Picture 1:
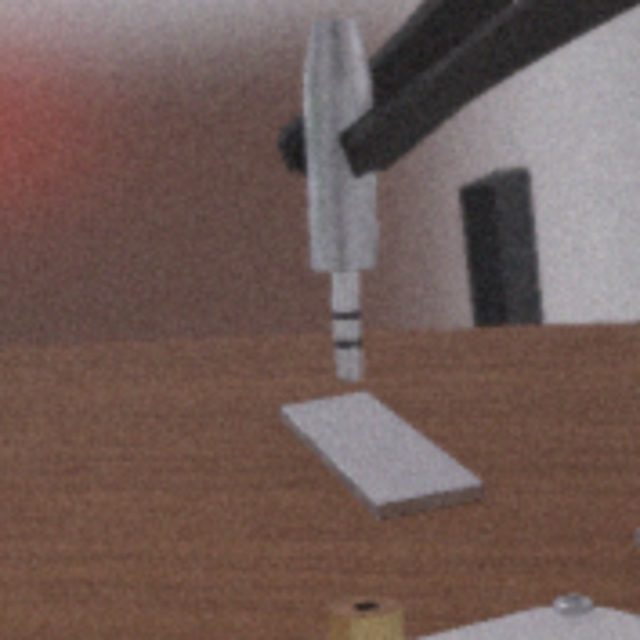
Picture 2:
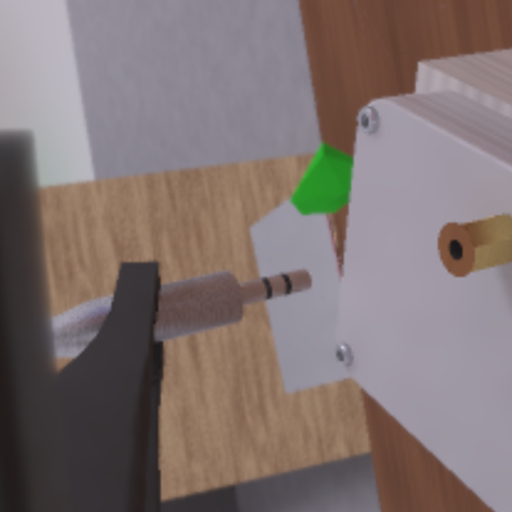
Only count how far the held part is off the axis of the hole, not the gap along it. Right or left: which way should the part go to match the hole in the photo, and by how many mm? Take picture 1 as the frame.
Right, 1 mm

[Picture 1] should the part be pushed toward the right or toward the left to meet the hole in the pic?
toward the right
